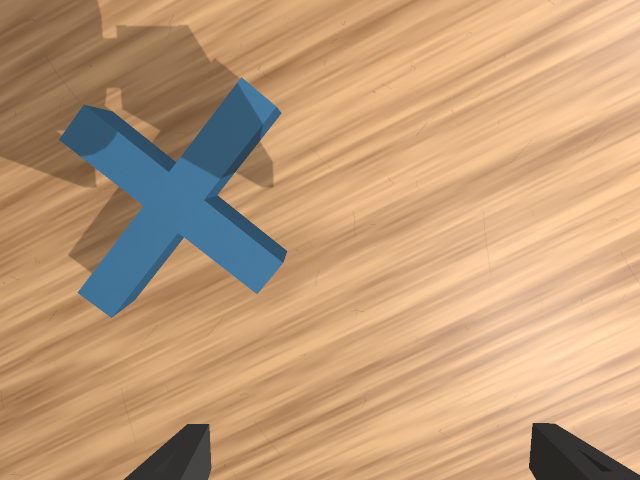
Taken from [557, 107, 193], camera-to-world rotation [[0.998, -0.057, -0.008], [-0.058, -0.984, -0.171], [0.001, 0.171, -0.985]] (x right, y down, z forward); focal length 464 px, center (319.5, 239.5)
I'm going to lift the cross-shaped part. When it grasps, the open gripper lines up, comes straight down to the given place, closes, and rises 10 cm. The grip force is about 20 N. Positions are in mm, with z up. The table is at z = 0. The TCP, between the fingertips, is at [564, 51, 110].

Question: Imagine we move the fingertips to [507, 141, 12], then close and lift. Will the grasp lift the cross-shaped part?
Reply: No.

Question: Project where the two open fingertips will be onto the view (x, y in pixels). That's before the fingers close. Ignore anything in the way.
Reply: [94, 77] and [263, 77]

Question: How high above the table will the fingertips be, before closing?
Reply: 12 mm

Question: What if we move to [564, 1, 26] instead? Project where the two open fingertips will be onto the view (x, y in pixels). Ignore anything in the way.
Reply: [272, 431] and [432, 431]

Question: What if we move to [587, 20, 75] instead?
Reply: [330, 467] and [553, 466]

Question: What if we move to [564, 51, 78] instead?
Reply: [238, 372] and [476, 371]

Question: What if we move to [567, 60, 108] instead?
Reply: [224, 399] and [541, 398]

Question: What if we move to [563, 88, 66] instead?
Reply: [229, 229] and [457, 229]

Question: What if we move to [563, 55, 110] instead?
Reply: [200, 430] and [522, 429]
